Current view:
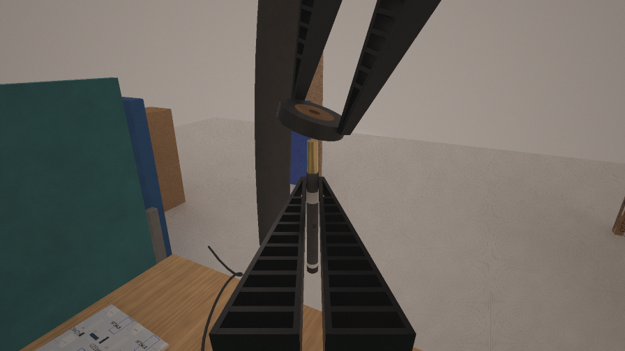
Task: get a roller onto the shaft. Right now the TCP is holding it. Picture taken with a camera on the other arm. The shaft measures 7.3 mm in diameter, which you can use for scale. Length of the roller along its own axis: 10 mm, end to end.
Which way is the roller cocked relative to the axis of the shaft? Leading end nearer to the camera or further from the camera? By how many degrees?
6 degrees further
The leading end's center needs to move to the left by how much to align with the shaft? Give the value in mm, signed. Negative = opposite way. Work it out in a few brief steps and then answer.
Leading end at [310, 126], shaft at [312, 140]
Gap along the axis ≈ 9.6 mm
Pushed straight on, it lands at [310, 140]
Its miss has a component of 2.4 px to the left
Scale that way ≈ 1.53 px/mm
Offset = 2.4 / 1.53 = 1.6 mm
Final answer: -1.6
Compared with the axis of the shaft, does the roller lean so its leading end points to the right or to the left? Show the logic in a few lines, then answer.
Leading end at [310, 126]
10 mm back along its center line: [314, 111]
If it were straight, that would be at [310, 110]
The difference has a component of 4.8 px to the right
At about 1.58 px/mm, that's 4.8 / 1.58 = 3.0 mm
Its back end leans asin(3.0 / 10) = 17° that way, so its leading end points to the left
Final answer: left
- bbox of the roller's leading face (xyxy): [276, 112, 342, 142]
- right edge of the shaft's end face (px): [318, 140]
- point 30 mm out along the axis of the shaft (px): [312, 93]
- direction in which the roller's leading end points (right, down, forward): [-0.30, 0.85, 0.43]
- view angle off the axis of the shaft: 75 degrees
